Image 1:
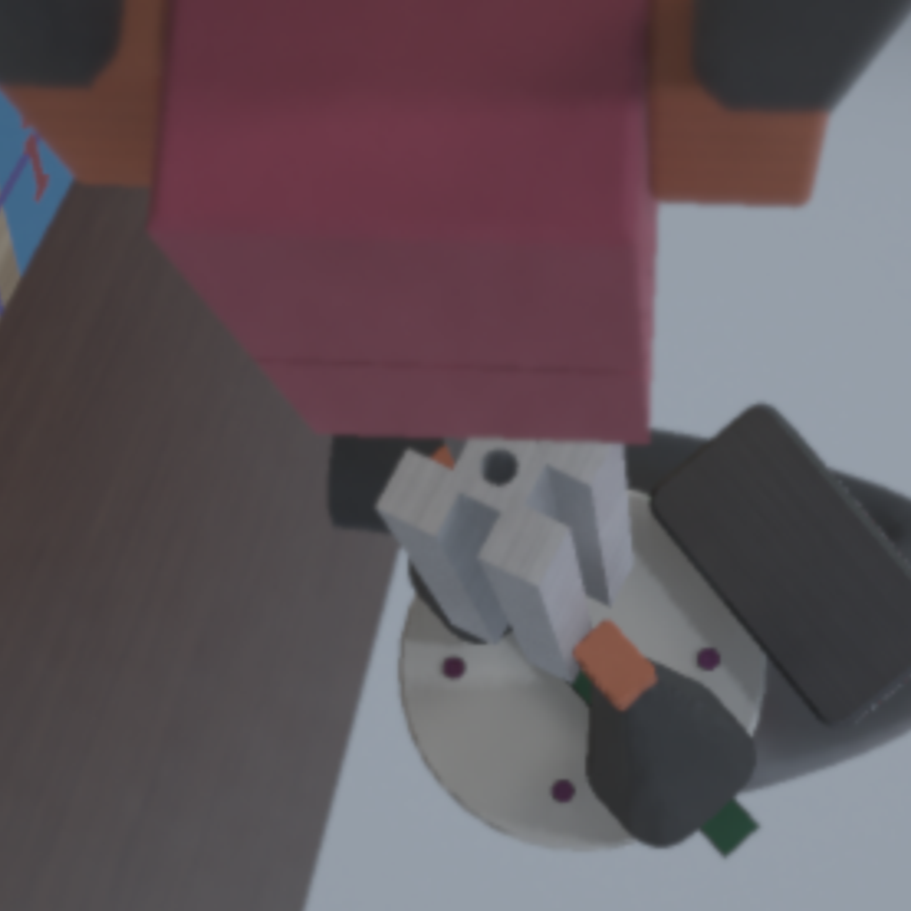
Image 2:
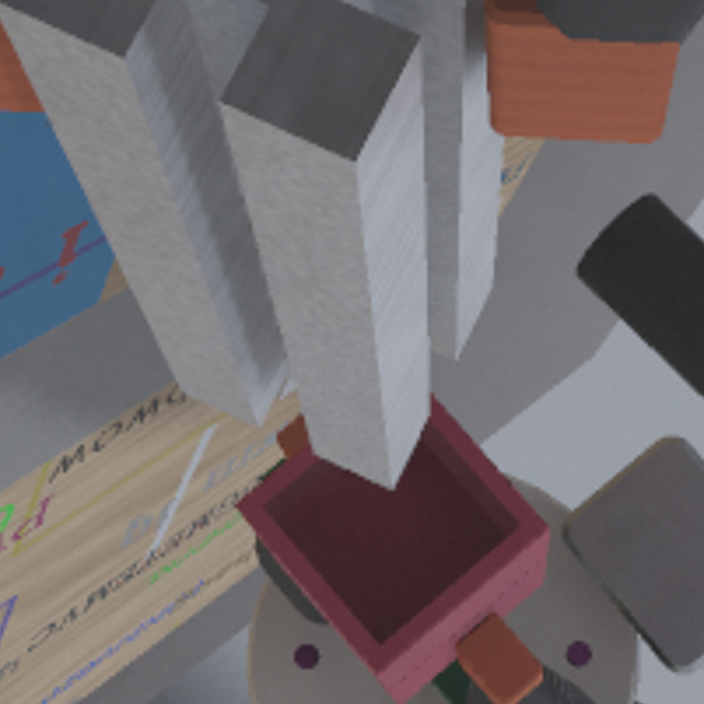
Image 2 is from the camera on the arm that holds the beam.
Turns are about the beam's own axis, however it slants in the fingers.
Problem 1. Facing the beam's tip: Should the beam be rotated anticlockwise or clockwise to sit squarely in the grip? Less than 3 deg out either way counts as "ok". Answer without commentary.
clockwise

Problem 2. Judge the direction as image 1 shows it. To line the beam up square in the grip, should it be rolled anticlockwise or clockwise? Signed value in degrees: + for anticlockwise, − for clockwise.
-22

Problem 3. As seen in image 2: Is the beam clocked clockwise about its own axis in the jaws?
yes

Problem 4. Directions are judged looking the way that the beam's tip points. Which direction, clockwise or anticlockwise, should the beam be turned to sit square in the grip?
anticlockwise
